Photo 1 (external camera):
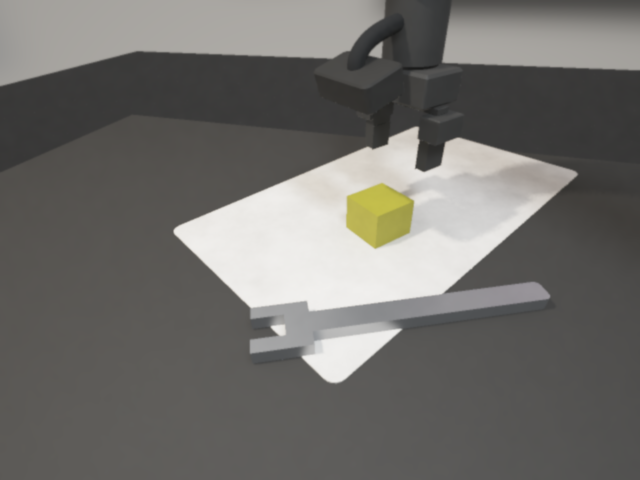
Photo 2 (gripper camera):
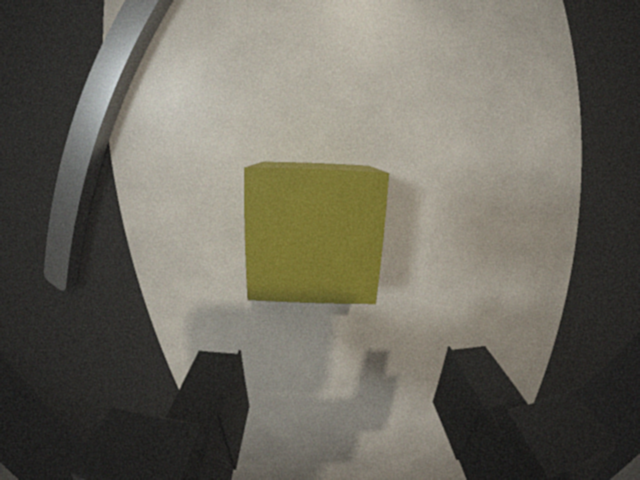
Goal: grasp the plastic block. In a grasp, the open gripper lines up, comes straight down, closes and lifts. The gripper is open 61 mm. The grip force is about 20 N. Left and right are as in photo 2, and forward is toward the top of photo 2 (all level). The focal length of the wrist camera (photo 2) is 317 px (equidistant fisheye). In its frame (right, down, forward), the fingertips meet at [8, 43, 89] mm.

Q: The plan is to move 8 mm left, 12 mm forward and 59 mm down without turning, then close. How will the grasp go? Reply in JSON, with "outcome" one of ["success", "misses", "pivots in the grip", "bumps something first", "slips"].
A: {"outcome": "success"}

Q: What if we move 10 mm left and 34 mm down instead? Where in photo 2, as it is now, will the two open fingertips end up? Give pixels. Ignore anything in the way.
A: [236, 322] and [388, 324]

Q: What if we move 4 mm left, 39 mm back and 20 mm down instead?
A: [256, 414] and [397, 412]
